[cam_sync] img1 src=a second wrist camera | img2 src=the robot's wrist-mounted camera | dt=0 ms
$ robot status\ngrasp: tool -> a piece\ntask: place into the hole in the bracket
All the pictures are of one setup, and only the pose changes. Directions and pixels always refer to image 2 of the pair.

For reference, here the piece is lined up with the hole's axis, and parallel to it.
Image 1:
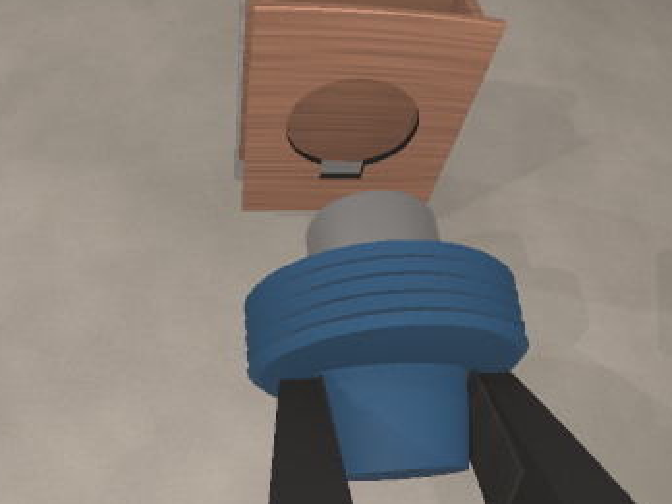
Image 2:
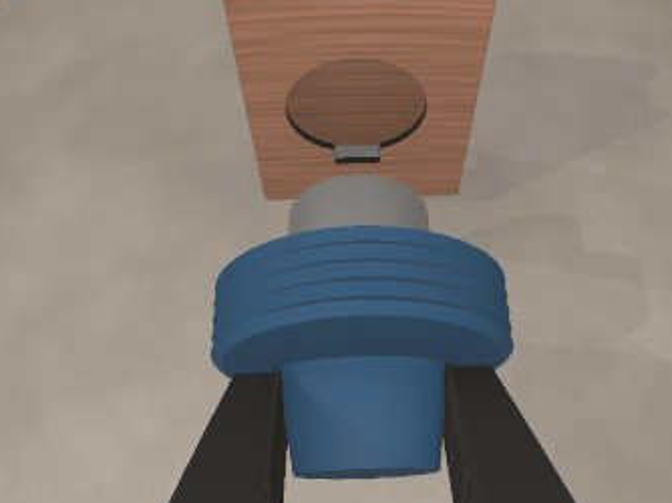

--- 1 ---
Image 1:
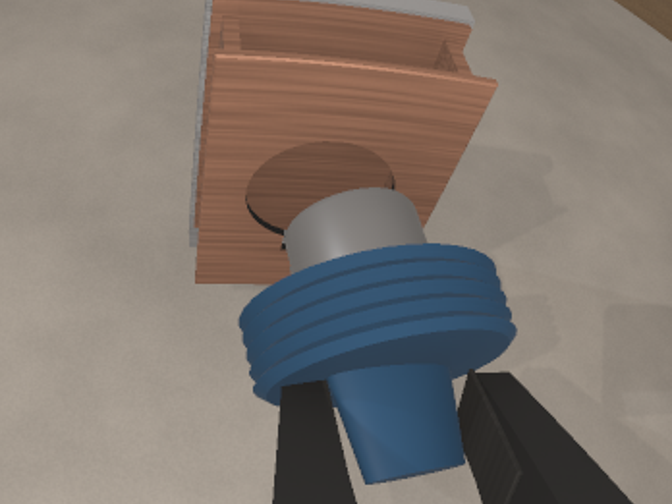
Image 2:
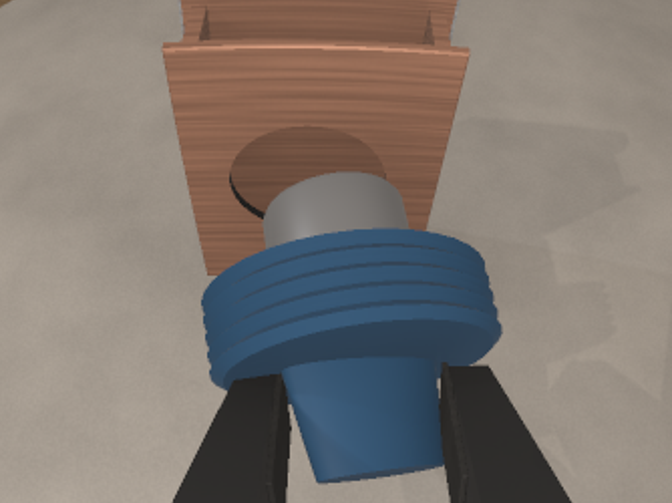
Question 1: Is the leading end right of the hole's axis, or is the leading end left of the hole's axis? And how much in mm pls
Right, 5.1 mm

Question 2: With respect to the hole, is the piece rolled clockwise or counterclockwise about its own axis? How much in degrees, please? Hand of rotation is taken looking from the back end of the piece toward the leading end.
Clockwise, 21°

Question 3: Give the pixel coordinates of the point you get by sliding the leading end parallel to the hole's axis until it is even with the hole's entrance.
(332, 181)

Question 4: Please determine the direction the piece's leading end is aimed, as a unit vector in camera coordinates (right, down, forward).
[-0.21, -0.94, 0.27]

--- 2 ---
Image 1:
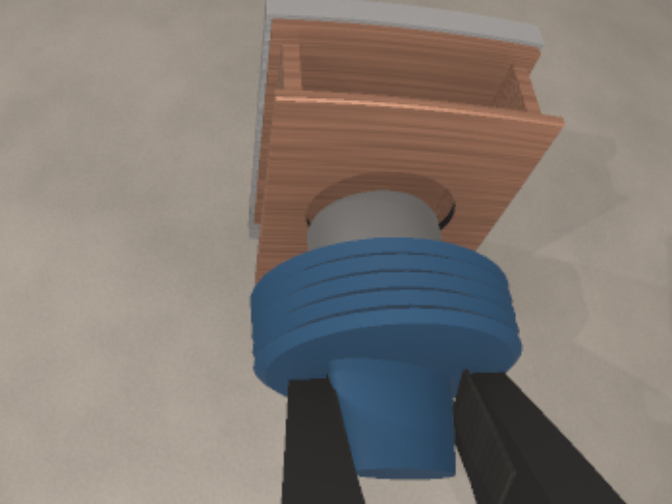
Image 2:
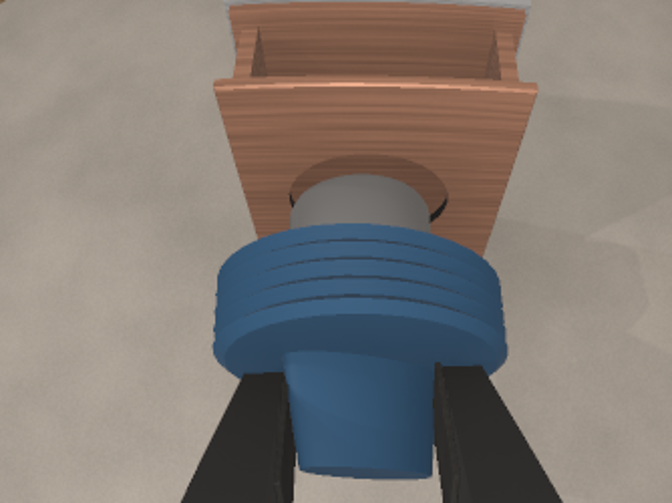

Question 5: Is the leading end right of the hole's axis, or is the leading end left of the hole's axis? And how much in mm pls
Left, 1.7 mm

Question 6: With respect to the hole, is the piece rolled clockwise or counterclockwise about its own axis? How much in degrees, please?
Clockwise, 27°

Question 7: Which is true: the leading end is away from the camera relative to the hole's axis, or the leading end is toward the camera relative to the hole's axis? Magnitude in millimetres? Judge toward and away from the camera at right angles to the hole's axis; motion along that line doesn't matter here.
Away, 1.9 mm

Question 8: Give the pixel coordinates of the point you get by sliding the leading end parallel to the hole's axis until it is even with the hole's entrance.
(359, 204)

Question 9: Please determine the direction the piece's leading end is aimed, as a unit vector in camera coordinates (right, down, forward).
[-0.06, -0.94, 0.35]

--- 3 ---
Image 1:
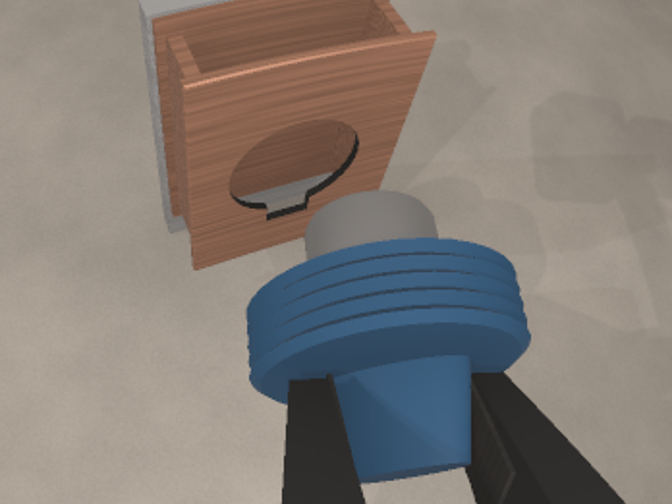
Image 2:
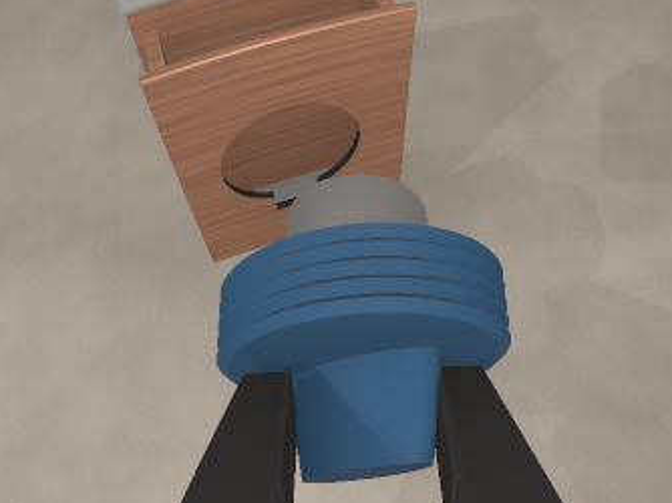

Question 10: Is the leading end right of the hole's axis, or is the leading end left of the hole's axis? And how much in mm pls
Right, 8.1 mm

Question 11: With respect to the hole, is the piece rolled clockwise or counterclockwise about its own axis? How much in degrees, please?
Counterclockwise, 28°

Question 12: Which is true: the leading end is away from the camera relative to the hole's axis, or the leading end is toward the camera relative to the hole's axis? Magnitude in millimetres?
Toward, 1.9 mm

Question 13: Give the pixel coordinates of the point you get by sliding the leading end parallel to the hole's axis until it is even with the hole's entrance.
(324, 135)

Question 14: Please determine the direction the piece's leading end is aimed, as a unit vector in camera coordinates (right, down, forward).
[-0.06, -0.94, 0.35]

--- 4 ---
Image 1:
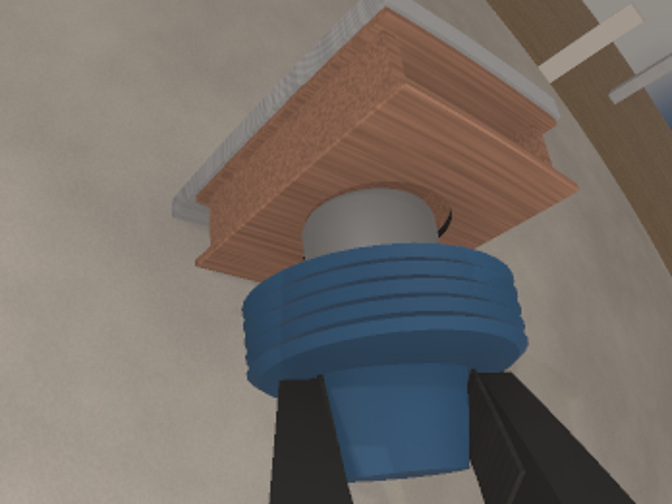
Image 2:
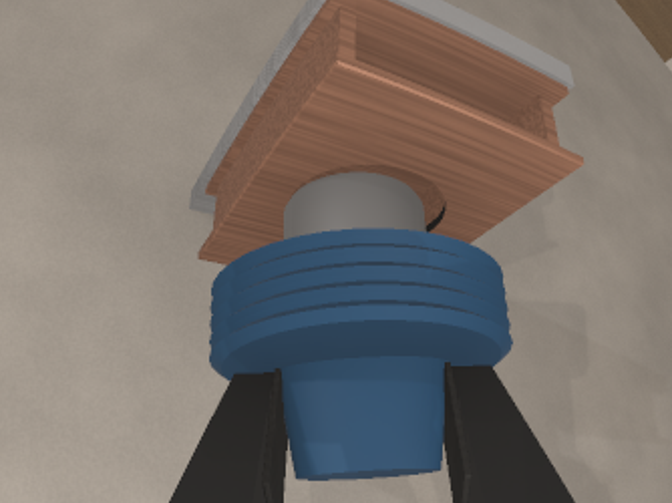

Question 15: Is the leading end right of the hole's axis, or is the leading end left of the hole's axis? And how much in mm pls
Left, 2.7 mm

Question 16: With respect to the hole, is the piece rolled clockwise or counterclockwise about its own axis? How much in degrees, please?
Counterclockwise, 30°

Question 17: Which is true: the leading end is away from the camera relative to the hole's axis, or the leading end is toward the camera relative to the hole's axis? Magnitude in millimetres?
Toward, 1.4 mm

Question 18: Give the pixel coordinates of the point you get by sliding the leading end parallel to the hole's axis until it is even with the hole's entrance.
(353, 207)

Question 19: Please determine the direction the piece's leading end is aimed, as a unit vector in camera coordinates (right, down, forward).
[-0.08, -0.95, 0.31]

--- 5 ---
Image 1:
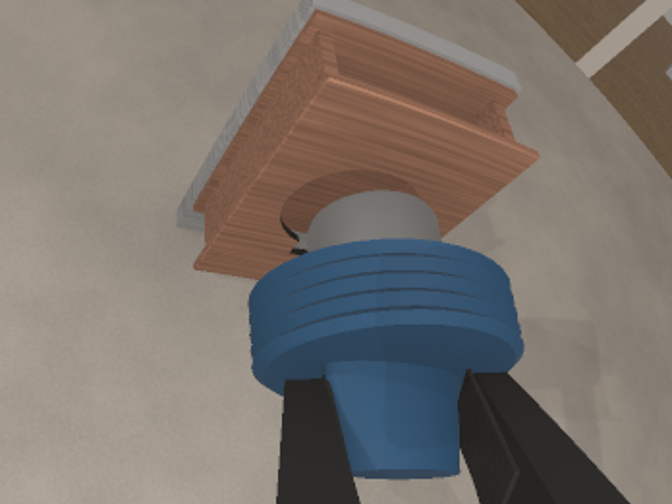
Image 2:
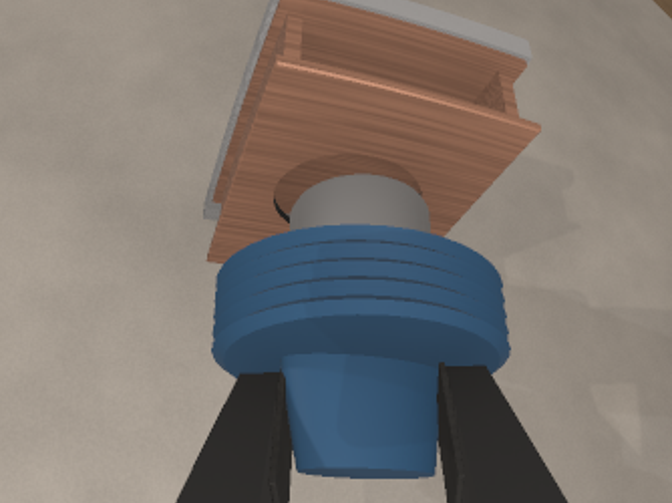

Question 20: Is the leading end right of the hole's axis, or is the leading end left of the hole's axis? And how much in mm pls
Right, 2.5 mm

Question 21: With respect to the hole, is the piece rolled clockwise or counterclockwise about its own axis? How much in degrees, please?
0°

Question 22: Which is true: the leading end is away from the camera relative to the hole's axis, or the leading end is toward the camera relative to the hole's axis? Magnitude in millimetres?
Toward, 5.9 mm

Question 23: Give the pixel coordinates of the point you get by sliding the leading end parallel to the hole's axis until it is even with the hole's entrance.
(358, 183)

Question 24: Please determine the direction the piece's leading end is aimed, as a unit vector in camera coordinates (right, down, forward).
[-0.06, -0.94, 0.35]
